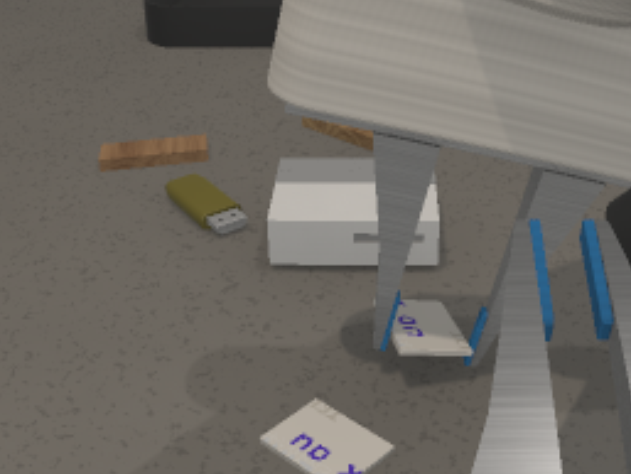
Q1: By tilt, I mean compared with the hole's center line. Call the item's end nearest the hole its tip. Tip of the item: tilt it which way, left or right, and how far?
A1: 15° to the right
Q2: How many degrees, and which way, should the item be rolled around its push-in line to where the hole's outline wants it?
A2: 13° counterclockwise.
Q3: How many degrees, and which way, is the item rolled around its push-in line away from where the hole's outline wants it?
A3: 13° clockwise.
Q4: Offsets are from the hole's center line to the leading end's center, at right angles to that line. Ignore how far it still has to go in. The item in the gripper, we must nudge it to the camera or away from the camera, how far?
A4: To the camera, 3 mm.
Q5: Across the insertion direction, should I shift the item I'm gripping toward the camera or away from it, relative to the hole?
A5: I should shift it toward the camera.
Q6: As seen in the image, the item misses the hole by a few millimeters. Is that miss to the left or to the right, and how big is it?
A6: To the right, 6 mm
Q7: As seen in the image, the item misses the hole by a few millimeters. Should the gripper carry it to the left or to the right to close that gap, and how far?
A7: To the left, 6 mm
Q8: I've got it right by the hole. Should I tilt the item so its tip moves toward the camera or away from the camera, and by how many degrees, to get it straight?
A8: Tip toward the camera, 4°
